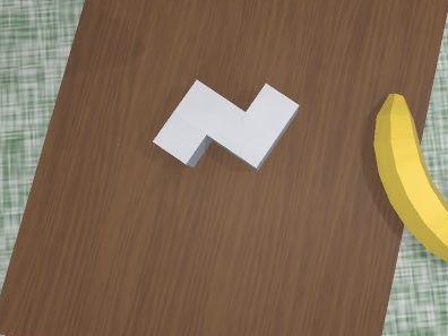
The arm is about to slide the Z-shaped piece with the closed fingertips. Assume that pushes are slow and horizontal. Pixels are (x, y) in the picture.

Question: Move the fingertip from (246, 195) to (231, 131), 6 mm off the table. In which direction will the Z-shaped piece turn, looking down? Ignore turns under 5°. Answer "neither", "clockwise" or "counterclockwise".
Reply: counterclockwise
